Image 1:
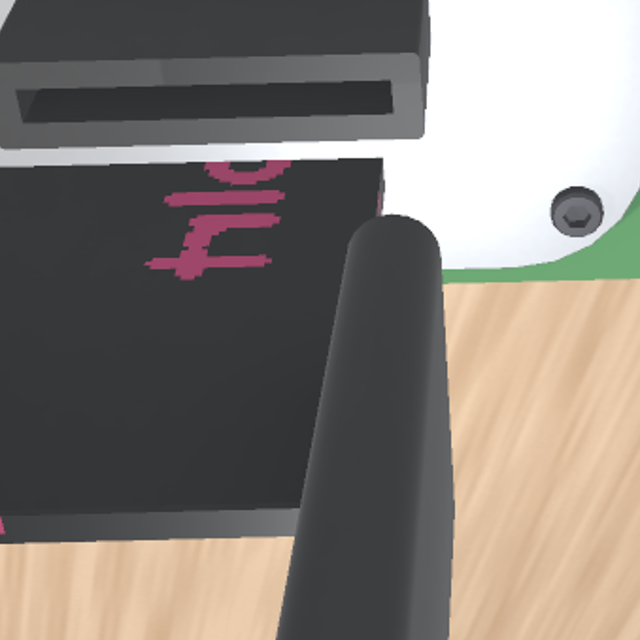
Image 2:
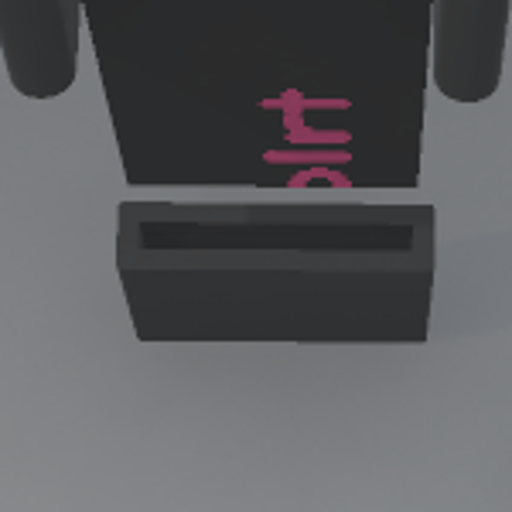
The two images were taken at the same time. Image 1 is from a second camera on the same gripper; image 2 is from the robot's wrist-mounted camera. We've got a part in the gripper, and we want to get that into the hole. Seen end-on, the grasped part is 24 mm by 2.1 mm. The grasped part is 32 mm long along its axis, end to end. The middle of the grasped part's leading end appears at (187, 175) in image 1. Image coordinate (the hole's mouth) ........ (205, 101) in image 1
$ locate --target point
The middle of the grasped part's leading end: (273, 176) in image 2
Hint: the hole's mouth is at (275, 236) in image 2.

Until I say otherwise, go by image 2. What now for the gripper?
It's lined up and straight, so slide it straight in.
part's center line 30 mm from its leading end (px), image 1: (93, 499)
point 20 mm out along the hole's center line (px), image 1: (156, 273)
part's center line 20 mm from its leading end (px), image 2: (259, 12)
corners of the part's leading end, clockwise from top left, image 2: (128, 163), (417, 166), (417, 189), (128, 187)
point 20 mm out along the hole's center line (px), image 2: (264, 97)
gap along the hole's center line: 9.4 mm
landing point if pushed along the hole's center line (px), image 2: (278, 236)
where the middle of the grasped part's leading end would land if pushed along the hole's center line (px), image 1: (208, 101)
